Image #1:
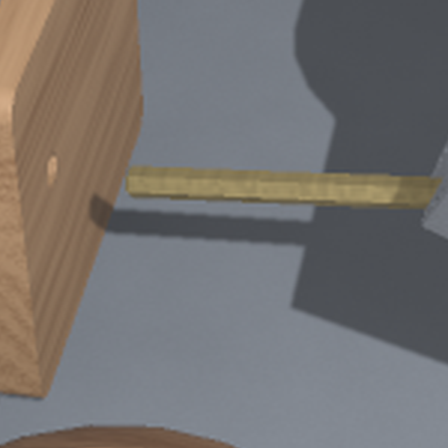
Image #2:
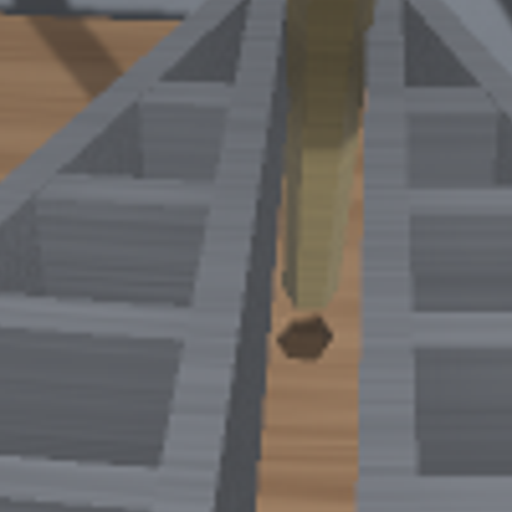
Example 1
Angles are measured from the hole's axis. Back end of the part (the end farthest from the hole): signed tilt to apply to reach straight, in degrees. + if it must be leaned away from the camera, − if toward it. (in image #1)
7°
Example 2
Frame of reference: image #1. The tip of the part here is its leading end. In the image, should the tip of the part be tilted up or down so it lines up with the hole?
up
